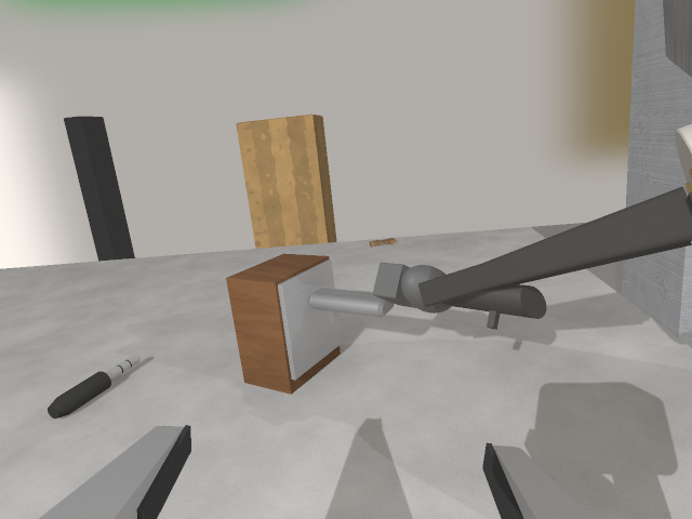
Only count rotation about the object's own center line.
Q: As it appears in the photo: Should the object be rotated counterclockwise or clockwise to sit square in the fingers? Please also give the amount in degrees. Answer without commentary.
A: counterclockwise, 16°
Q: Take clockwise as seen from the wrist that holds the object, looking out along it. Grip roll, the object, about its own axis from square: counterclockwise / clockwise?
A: clockwise
